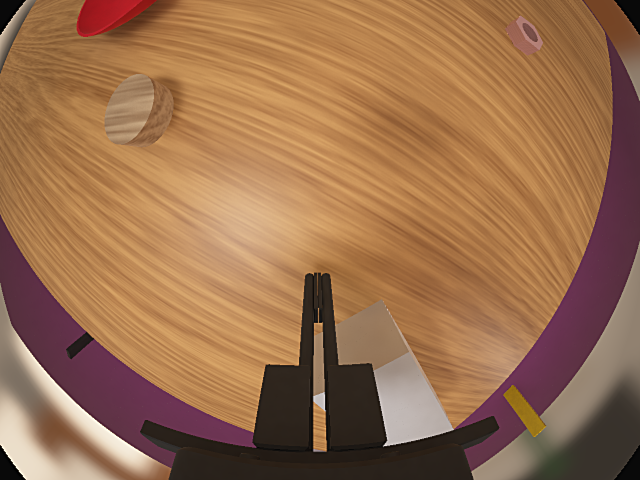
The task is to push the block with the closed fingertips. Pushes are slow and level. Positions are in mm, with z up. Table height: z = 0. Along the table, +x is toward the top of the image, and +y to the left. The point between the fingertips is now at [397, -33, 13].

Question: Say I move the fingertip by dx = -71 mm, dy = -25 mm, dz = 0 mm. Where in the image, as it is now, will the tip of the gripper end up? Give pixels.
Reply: [352, 365]

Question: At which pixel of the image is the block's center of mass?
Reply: [394, 399]

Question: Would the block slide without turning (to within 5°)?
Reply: No

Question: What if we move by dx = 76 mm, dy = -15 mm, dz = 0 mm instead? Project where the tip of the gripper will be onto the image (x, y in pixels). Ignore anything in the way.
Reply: [345, 145]

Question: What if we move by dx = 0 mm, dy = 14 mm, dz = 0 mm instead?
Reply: [294, 278]
